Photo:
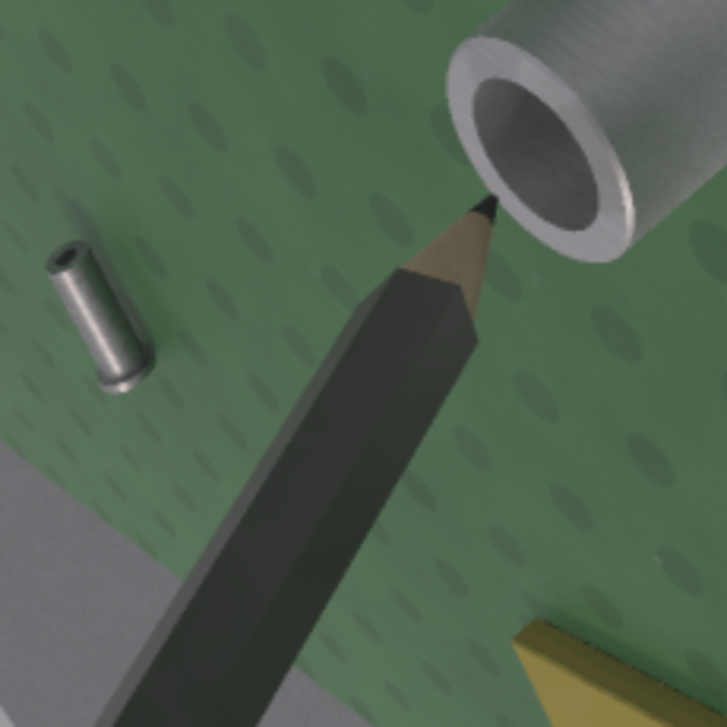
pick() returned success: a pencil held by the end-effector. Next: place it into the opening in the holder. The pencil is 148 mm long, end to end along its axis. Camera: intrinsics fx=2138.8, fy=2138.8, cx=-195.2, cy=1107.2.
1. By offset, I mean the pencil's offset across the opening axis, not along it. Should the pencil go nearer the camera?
Yes

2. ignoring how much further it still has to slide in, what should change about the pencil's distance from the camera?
make it closer

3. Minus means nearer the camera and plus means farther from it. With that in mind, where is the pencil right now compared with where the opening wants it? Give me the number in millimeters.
+5.4 mm

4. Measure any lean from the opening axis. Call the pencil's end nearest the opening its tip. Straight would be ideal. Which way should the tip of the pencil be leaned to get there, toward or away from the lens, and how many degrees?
Toward the lens, 33°
